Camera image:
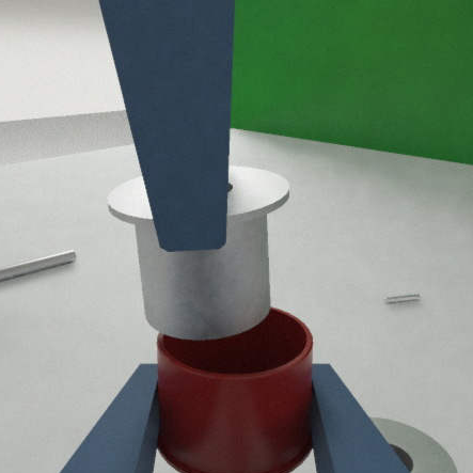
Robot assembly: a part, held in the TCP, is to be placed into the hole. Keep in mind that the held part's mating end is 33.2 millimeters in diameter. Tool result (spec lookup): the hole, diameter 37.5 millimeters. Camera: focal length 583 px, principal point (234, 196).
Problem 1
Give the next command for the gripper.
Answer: Tilt the part's tail end 3° right and 3° away from the camera, pivoting on its leading end. Shift the part 7.0 mm right and 4.2 mm toward the camera. Then push it straight in.
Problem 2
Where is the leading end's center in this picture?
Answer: (208, 306)
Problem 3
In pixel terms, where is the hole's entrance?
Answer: (234, 334)
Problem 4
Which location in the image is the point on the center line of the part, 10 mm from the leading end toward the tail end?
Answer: (205, 271)
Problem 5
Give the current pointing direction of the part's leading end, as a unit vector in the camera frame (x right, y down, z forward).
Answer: [0.06, 0.95, 0.30]
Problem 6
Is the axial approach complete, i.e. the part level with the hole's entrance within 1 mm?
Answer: no
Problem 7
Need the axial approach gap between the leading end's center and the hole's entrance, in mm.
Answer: 6.3 mm
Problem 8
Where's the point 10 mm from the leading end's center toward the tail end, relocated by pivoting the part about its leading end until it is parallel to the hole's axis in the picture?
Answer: (207, 270)
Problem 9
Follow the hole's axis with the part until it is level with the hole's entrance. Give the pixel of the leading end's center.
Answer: (208, 327)
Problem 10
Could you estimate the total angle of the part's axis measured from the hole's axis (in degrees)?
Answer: 4°
